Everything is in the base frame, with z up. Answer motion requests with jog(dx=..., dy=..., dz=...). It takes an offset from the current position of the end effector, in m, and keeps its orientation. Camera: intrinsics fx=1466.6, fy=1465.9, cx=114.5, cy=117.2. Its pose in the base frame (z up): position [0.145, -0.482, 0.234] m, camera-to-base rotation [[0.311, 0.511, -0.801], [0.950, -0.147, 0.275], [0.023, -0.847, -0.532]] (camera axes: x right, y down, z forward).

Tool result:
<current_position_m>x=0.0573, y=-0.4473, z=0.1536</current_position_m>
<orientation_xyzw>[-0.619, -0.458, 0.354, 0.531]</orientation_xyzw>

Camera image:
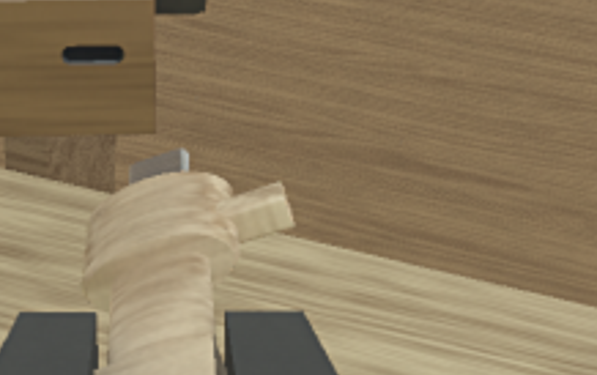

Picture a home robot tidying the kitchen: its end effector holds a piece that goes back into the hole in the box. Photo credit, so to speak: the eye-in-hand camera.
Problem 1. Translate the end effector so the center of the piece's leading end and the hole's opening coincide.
jog(dx=-0.0195, dy=-0.0014, dz=0.0028)
